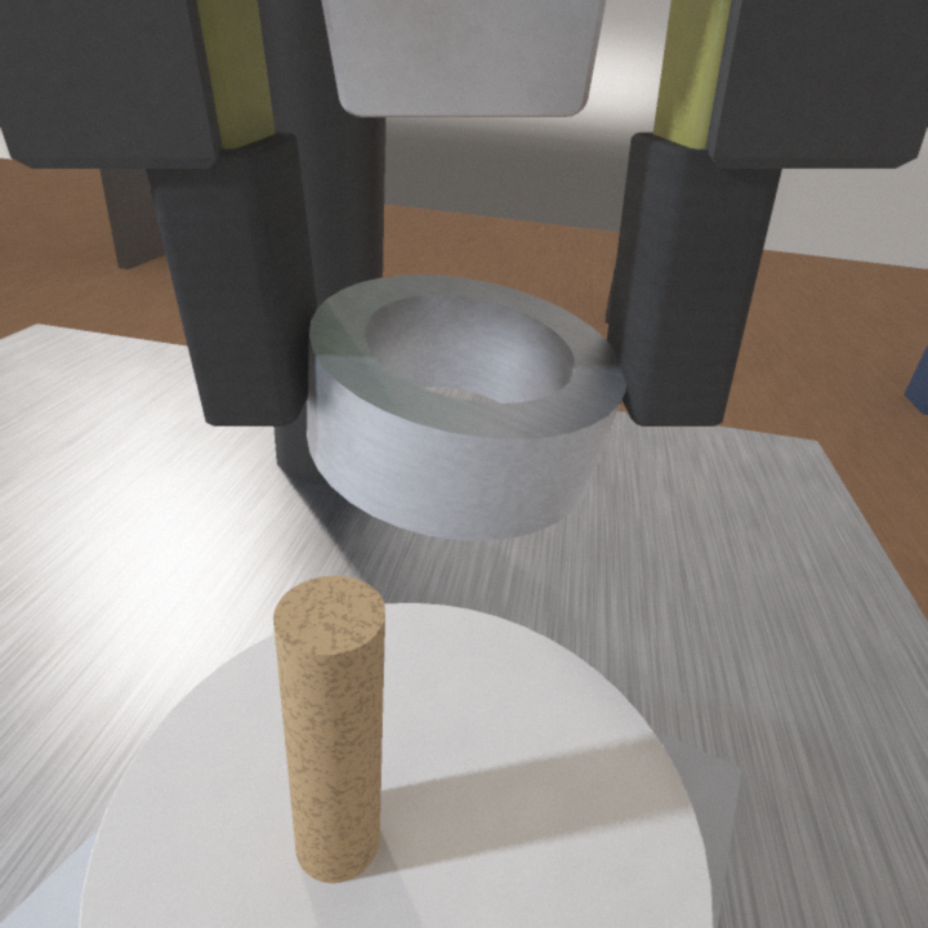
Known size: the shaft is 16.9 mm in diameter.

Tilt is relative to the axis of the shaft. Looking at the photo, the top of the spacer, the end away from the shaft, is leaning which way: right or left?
right

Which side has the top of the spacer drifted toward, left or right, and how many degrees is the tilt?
Right, 4°

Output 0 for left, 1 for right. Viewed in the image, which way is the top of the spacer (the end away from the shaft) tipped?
1

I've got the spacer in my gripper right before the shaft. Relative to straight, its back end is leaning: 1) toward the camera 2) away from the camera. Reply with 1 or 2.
1

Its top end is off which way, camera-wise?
Toward the camera.

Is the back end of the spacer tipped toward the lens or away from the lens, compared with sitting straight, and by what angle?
Toward the lens, 8°

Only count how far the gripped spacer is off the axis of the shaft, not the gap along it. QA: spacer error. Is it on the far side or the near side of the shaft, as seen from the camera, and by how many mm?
Far side, 1.5 mm

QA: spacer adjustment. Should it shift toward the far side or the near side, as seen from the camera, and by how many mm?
Near side, 1.5 mm

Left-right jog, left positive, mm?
16.8 mm

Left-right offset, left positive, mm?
-16.8 mm

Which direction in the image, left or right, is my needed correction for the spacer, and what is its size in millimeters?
Left, 16.8 mm
